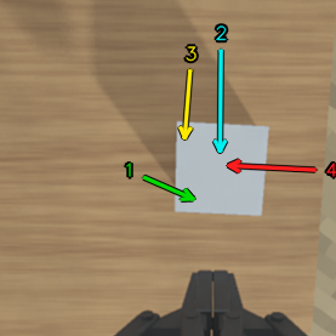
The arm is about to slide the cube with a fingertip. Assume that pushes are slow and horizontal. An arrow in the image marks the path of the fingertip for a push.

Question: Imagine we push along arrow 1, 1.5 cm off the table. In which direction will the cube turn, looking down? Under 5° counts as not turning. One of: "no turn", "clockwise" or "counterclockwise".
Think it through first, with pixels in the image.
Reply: The push goes from (144, 177) to (192, 198).
In the image, it goes mostly right.
The center of mass is at (219, 166).
The push's line passes below the center of mass.
Pushing right, below the center of mass, turns it counterclockwise.
Answer: counterclockwise
